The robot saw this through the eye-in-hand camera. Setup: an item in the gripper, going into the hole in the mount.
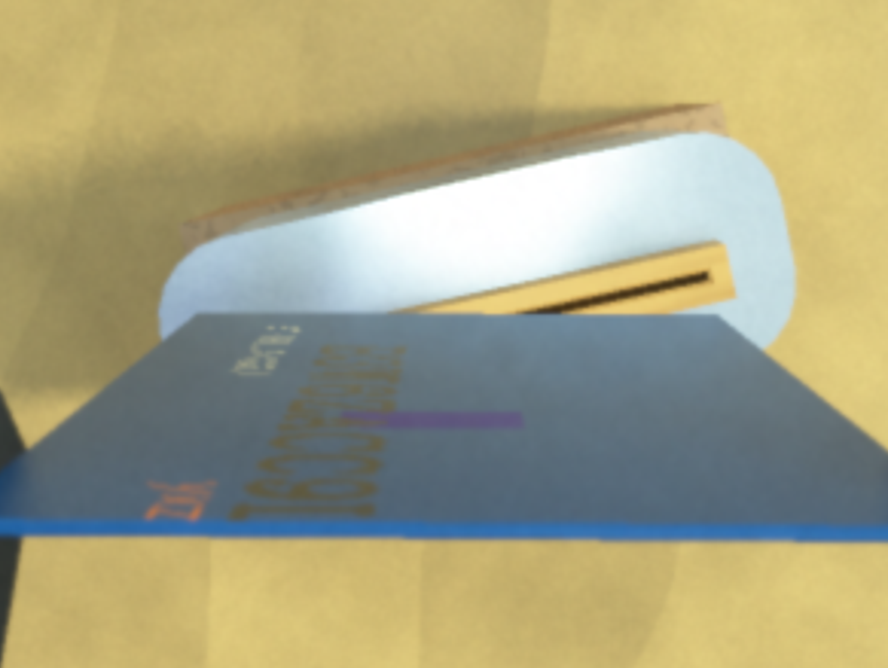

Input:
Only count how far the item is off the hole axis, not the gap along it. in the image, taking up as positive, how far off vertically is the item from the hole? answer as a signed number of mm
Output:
+5.6 mm

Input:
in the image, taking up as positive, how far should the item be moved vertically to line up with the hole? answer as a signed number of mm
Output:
-5.6 mm

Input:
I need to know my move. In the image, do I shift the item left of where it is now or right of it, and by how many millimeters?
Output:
Right of it, 5.8 mm

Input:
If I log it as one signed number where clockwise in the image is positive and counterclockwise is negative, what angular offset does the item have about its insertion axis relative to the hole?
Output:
13°

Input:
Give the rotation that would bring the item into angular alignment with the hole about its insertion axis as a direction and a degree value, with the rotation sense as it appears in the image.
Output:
anticlockwise 13 deg

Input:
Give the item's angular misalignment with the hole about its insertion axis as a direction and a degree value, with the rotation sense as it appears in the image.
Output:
clockwise 13 deg
